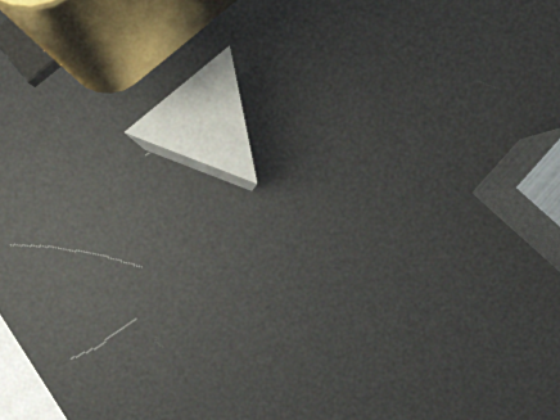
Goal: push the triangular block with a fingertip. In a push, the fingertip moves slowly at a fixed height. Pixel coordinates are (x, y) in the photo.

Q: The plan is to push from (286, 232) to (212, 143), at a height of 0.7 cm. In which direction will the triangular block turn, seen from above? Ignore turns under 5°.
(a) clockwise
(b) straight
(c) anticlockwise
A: b
